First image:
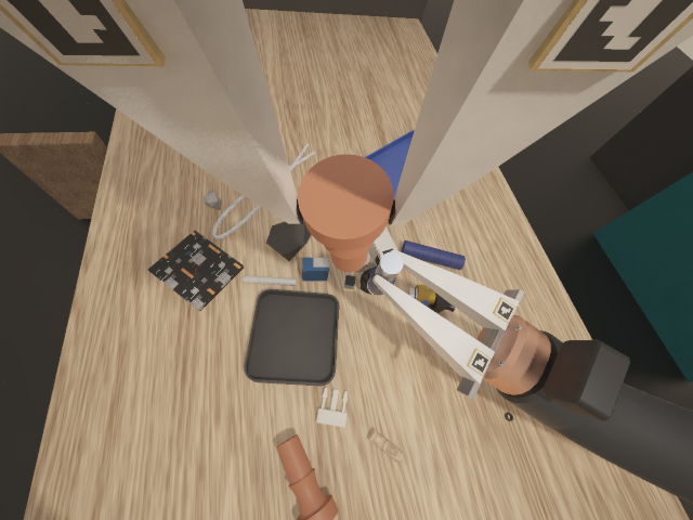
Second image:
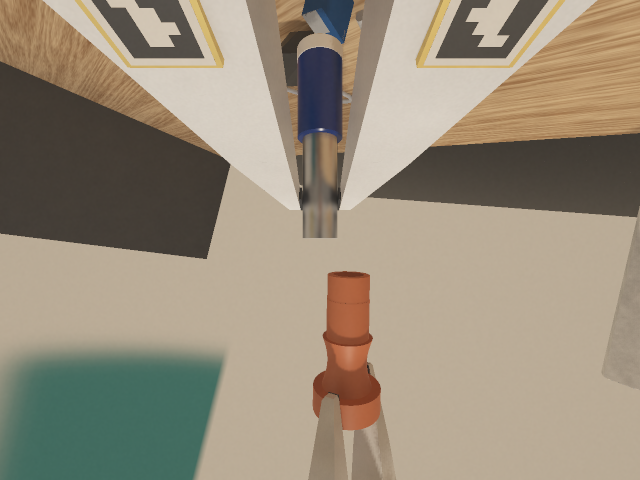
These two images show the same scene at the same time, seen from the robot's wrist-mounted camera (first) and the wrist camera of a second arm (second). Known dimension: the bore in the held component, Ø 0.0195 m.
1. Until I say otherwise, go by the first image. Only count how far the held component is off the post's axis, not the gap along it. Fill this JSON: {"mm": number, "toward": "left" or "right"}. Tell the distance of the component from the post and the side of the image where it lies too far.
{"mm": 33.2, "toward": "left"}
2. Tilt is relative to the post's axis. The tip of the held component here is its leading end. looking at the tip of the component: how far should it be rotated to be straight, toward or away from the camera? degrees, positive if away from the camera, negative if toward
+2°
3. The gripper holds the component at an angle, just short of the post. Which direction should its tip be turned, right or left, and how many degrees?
Left, 3 degrees
